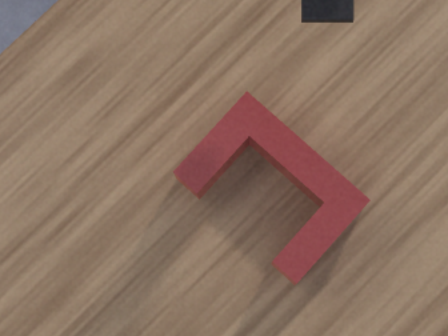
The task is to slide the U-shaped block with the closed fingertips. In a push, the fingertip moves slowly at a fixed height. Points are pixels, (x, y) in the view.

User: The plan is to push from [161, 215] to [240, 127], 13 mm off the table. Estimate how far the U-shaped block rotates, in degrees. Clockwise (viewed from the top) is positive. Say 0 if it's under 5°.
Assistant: 40
